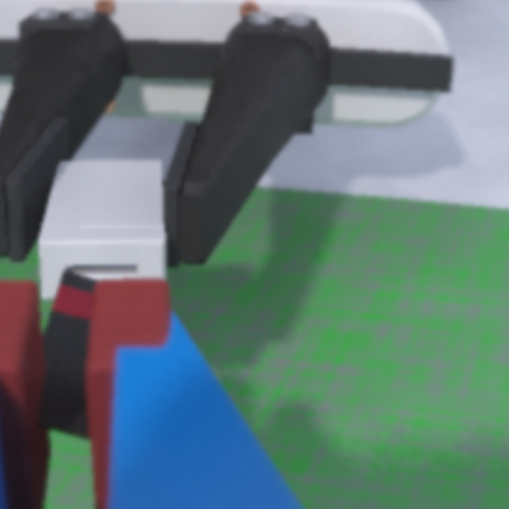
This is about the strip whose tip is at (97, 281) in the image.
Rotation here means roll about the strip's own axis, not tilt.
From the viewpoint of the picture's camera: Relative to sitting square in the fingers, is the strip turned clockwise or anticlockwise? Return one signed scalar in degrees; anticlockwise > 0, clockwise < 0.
-18
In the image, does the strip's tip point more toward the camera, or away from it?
Away
